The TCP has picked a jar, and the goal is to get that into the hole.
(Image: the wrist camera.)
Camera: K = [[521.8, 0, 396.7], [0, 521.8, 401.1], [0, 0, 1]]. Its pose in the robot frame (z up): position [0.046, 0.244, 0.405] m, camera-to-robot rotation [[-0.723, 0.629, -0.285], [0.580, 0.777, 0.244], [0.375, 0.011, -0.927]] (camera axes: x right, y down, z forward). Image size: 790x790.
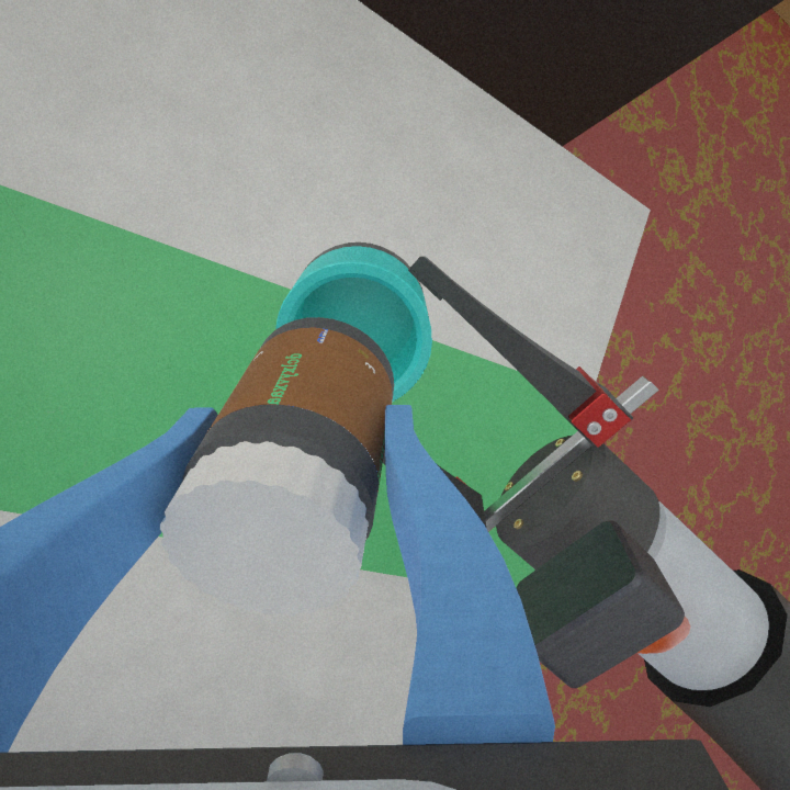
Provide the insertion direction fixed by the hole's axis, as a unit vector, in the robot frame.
[-0.53, -0.14, -0.84]
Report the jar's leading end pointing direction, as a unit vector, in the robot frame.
[-0.65, -0.19, -0.74]
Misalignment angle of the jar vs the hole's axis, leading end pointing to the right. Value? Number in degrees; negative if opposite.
3.2
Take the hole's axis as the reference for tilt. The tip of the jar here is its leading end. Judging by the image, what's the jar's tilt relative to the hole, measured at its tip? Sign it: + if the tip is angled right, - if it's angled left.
3.2°
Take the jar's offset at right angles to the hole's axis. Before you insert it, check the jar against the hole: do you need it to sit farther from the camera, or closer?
Closer
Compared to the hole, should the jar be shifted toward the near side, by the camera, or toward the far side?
Toward the near side, 4.5 mm.
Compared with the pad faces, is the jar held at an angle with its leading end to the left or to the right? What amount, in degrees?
Right, 5.4°
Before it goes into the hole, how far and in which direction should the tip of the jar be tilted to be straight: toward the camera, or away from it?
8.7° away from the camera
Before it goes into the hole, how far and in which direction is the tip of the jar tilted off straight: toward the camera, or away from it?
8.7° toward the camera
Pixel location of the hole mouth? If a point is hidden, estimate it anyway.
(354, 341)
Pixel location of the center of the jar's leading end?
(325, 378)
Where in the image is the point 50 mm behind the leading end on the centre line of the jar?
(287, 481)
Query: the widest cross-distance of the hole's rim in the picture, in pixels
126 px
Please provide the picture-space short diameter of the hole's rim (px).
118 px
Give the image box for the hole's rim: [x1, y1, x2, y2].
[291, 278, 416, 397]
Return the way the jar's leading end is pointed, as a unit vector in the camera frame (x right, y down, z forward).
[0.08, -0.56, 0.82]
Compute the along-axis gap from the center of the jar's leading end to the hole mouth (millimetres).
28.4 mm
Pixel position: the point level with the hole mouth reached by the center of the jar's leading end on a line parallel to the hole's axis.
(333, 348)
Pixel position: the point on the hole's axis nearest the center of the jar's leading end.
(348, 371)
